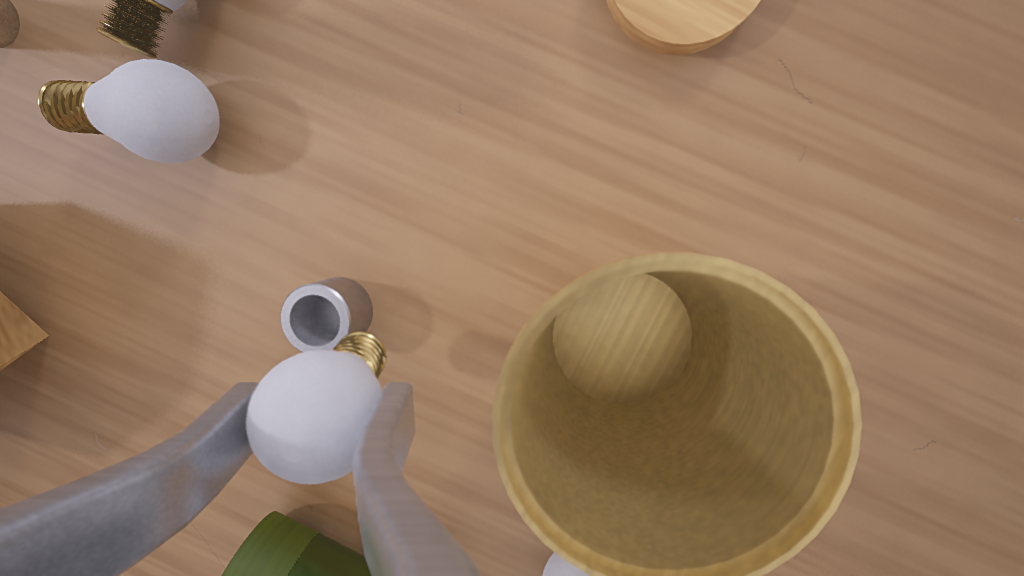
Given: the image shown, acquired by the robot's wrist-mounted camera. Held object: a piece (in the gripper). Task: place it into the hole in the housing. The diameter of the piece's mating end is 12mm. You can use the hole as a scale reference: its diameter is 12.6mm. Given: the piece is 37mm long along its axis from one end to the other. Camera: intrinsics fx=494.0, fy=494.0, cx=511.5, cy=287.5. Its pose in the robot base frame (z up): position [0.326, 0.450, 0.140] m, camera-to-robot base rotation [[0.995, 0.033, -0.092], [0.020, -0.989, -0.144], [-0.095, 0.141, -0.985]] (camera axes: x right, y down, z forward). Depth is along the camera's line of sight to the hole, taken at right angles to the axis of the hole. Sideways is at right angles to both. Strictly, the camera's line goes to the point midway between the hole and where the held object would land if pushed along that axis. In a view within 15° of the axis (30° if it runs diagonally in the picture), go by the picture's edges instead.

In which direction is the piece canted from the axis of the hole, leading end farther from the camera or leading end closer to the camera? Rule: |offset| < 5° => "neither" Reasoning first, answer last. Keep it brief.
Leading end at [361, 355]
30 mm back along its center line: [310, 427]
If it were straight, that would be at [291, 403]
The difference has a component of 2.5 px closer to the camera
At about 5.38 px/mm, that's 2.5 / 5.38 = 0.5 mm
Its tail end leans asin(0.5 / 30) = 1° that way, so its leading end points farther from the camera
Answer: neither
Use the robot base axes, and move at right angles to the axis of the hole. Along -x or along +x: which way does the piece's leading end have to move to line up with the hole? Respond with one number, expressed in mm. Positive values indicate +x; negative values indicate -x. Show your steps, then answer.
Move down in the image ≈ -12.2 mm, along [0.50, -0.87, 0.00]
Move farther from the camera ≈ 7.9 mm, along [-0.87, -0.50, 0.00]
x: -12.2 × 0.5 + 7.9 × -0.87 = -13.0 mm
Answer: -13.0
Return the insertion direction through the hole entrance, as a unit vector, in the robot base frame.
[0.00, 0.00, -1.00]
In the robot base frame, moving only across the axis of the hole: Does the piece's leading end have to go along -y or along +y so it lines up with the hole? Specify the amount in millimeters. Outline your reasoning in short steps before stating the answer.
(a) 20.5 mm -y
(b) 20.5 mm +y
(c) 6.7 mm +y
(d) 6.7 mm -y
Move down in the image ≈ -12.2 mm, along [0.50, -0.87, 0.00]
Move farther from the camera ≈ 7.9 mm, along [-0.87, -0.50, 0.00]
y: -12.2 × -0.87 + 7.9 × -0.5 = 6.7 mm
Answer: c
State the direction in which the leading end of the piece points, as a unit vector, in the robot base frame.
[-0.10, 0.14, -0.99]
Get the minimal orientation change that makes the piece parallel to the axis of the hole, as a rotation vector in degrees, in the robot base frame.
[-8, -6, 0]
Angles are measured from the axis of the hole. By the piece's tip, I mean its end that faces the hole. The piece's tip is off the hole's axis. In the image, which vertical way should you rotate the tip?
Down
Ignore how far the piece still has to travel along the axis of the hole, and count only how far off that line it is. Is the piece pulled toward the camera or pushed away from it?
pulled
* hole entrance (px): [314, 320]
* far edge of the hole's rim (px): [293, 332]
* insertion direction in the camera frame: [0.10, -0.14, 0.99]
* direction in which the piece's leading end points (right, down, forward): [0.00, -0.28, 0.96]
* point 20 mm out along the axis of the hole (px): [264, 341]
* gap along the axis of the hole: 3.6 mm
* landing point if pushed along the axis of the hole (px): [368, 350]
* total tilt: 10°
